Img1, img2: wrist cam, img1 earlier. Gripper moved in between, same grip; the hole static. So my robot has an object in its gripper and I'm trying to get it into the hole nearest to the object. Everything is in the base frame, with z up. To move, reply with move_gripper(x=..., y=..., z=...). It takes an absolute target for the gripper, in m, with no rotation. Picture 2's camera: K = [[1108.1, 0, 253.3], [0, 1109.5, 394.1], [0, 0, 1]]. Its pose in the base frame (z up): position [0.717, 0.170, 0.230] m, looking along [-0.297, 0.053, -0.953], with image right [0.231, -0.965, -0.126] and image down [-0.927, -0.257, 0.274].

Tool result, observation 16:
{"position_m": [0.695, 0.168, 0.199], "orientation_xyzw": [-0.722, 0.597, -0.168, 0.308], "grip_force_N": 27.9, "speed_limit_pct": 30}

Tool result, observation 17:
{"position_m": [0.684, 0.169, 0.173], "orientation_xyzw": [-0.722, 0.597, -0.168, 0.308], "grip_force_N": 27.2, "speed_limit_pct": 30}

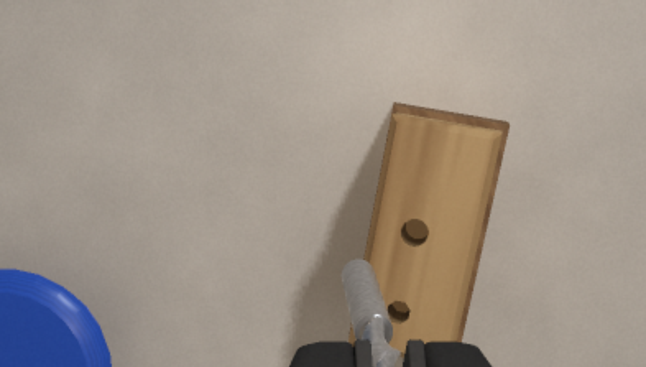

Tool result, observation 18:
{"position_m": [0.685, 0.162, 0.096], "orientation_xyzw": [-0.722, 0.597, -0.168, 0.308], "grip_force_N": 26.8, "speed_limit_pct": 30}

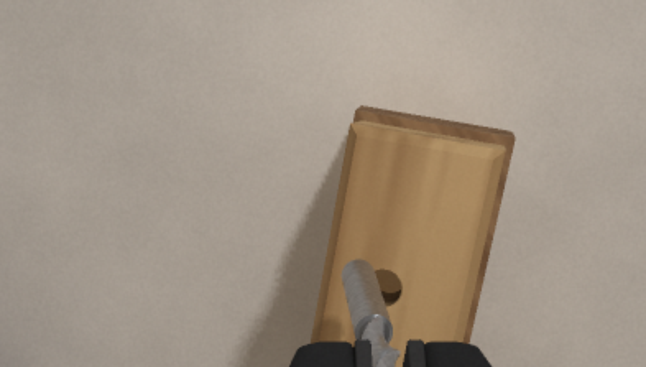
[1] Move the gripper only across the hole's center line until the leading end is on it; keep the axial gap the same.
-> move_gripper(x=0.682, y=0.158, z=0.096)

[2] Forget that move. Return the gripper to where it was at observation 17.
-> move_gripper(x=0.684, y=0.169, z=0.173)
